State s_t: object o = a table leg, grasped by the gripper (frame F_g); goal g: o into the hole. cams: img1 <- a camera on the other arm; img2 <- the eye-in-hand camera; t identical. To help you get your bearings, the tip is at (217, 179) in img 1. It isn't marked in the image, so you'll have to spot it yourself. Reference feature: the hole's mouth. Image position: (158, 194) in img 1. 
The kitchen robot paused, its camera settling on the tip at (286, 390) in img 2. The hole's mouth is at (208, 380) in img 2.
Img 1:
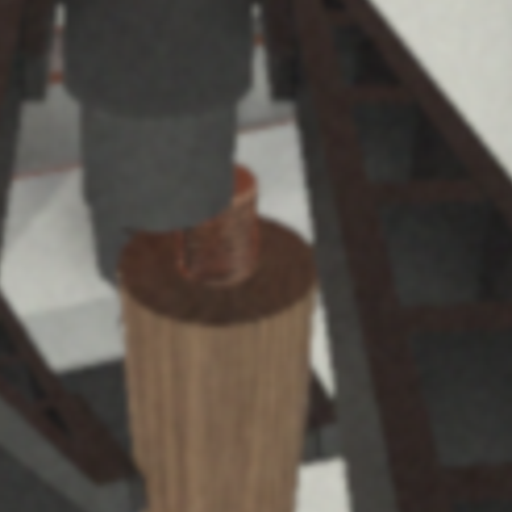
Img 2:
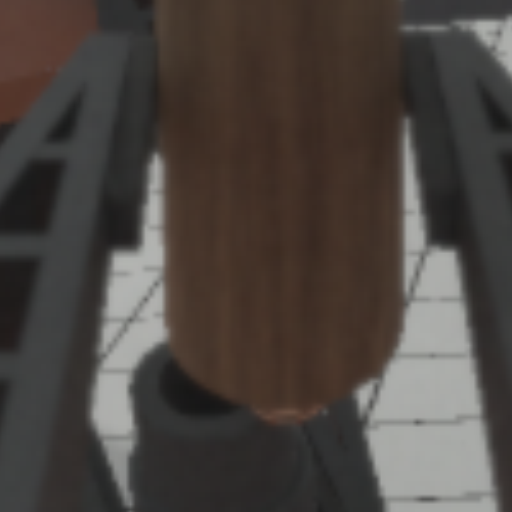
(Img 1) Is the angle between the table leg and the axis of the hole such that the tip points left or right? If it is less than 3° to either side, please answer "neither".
neither
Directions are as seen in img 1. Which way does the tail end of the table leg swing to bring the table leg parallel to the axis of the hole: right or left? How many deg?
1° left
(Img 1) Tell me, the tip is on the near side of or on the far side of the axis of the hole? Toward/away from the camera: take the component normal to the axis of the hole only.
Far side
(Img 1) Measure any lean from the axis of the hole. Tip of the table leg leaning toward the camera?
Yes
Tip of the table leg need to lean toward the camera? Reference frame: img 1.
No
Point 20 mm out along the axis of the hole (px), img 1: (158, 371)
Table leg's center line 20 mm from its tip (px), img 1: (218, 342)
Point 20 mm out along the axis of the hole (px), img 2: (187, 214)
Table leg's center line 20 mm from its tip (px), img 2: (283, 234)
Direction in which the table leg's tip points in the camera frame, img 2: [0.03, 0.82, 0.56]
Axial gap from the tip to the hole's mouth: 0.8 mm
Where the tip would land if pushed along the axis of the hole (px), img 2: (286, 396)
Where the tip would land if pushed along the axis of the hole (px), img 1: (217, 171)
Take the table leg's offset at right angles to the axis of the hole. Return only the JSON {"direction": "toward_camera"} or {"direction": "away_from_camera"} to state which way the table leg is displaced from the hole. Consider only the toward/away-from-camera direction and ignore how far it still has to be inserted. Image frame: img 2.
{"direction": "toward_camera"}
